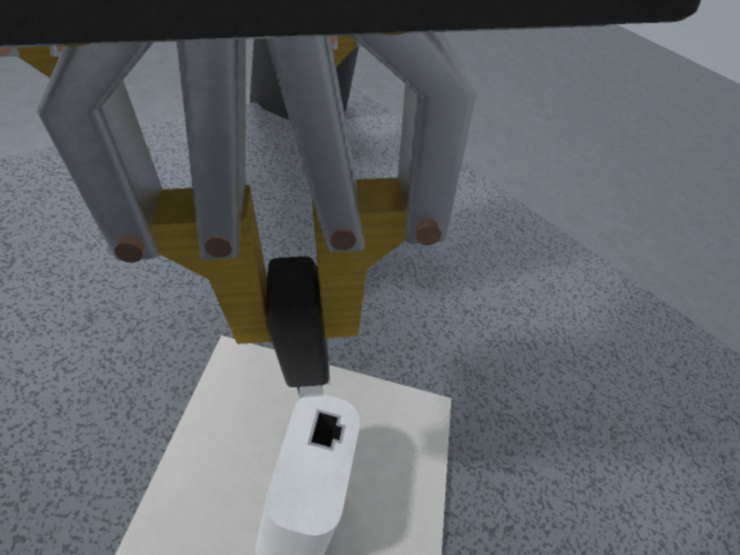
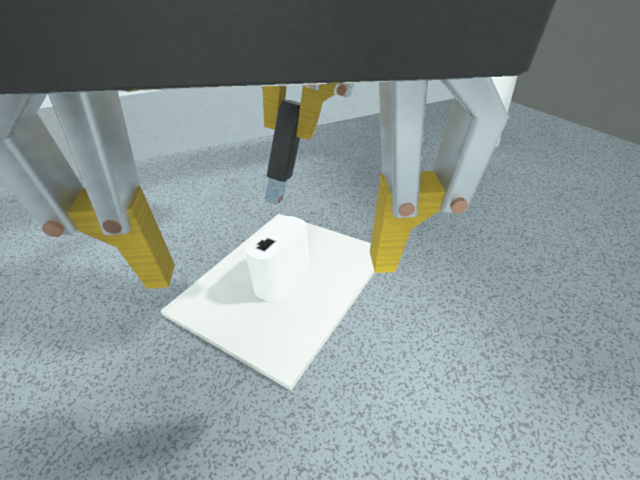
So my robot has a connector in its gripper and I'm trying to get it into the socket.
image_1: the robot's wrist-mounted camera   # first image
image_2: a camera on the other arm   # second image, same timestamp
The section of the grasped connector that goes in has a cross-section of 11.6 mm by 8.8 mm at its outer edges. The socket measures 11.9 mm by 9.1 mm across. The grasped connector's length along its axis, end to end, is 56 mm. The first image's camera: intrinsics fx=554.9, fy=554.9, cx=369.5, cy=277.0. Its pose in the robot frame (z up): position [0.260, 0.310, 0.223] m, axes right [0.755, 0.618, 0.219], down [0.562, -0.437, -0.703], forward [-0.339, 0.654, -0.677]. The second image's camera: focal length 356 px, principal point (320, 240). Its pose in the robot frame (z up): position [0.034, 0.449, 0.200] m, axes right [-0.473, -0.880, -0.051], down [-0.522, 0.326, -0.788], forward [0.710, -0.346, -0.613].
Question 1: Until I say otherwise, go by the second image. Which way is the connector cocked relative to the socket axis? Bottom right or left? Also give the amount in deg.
left, 18°
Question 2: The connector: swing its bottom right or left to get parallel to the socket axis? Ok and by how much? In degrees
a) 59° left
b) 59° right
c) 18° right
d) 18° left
c
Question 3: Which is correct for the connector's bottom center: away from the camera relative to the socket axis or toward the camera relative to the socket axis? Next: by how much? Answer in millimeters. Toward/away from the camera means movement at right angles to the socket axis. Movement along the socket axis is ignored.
toward, 2 mm
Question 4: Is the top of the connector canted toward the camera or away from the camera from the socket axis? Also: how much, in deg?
away, 8°
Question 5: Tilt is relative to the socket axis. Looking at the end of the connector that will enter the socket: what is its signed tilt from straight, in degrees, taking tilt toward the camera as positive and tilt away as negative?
8°
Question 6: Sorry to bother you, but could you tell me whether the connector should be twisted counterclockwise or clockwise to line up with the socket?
Clockwise
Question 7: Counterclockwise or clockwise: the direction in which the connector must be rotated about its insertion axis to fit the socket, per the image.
clockwise
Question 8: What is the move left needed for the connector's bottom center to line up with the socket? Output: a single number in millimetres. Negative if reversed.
10
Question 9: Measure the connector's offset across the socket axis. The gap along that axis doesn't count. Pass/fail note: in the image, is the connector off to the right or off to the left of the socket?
Off to the right
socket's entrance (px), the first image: (324, 429)
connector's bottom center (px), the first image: (310, 377)
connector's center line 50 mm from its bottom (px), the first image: (294, 298)
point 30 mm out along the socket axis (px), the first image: (341, 377)
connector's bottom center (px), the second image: (274, 200)
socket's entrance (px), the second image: (266, 244)
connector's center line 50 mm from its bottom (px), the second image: (291, 114)
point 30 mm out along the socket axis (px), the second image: (258, 205)
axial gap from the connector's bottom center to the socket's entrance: 33 mm
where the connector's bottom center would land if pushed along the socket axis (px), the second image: (281, 244)
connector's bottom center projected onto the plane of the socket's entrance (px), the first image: (296, 435)
